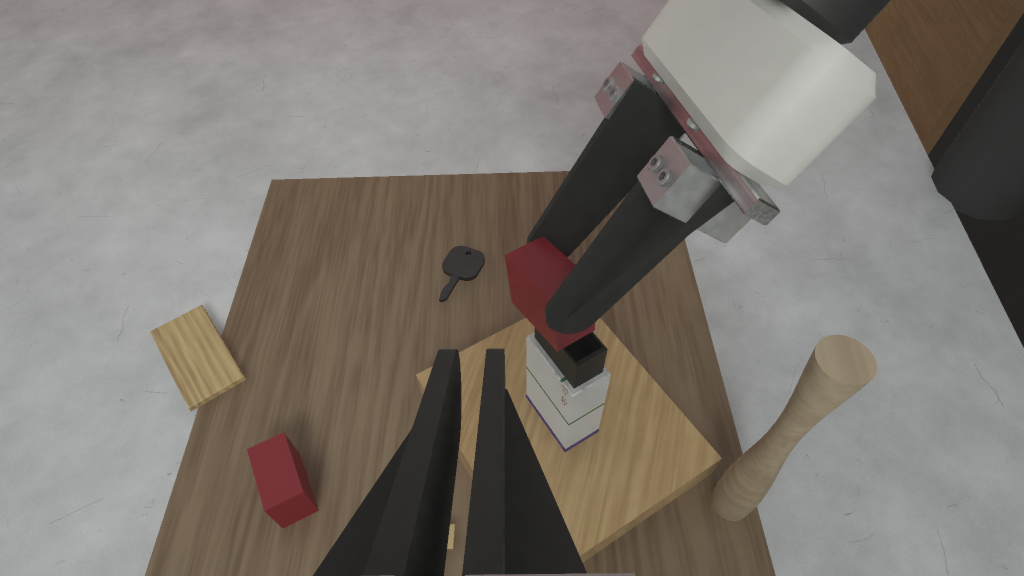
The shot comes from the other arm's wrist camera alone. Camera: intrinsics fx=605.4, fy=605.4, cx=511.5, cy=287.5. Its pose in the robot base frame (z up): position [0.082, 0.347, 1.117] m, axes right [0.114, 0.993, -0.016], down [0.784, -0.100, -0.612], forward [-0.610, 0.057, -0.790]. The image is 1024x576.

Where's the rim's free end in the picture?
[570, 330]
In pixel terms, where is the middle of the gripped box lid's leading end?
[552, 316]
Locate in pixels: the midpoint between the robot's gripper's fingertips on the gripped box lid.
[547, 292]
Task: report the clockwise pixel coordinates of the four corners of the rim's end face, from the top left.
[535, 313], [564, 297], [607, 349], [577, 366]
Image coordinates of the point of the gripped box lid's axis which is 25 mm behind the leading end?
[548, 274]
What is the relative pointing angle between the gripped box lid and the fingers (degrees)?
39°
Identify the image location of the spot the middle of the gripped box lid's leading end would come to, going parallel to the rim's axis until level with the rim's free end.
[551, 322]
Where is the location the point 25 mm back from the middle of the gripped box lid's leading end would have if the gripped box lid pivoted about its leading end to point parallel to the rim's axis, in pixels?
[554, 280]
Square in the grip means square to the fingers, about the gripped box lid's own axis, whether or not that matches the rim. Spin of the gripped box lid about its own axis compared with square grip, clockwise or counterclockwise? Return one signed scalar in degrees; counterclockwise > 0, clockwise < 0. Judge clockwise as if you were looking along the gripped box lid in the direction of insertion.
24
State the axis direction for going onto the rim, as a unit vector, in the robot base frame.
[0.00, 0.00, -1.00]
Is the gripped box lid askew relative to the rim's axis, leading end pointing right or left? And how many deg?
right, 6°
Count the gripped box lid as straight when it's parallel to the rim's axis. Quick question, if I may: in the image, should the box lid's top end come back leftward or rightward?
It should come back 6° rightward.
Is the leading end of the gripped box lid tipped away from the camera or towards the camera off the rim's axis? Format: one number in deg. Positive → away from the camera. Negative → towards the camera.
-8
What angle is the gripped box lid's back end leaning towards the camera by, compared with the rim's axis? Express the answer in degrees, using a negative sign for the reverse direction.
-8
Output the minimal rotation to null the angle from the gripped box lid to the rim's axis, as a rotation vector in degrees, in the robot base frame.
[-4, 9, 0]
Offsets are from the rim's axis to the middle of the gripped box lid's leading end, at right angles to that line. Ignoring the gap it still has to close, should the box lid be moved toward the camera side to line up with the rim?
Yes
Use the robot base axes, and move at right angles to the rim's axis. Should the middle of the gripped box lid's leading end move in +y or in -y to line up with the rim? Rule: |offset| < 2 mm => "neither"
+y
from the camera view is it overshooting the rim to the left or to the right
to the left
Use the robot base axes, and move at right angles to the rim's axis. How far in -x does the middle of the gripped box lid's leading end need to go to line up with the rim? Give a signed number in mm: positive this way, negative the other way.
-5
